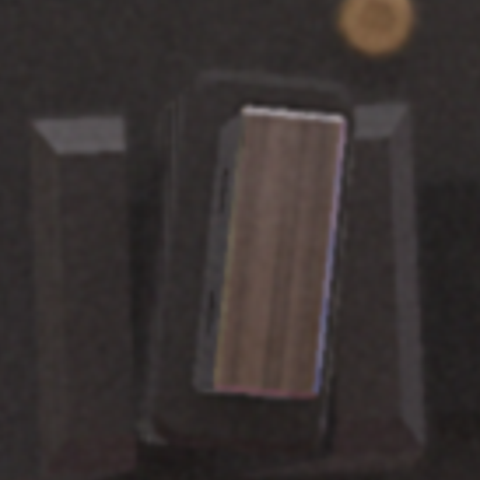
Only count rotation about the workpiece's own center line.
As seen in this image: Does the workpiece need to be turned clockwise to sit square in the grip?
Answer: No

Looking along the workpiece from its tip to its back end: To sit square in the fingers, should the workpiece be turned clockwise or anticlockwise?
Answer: Anticlockwise
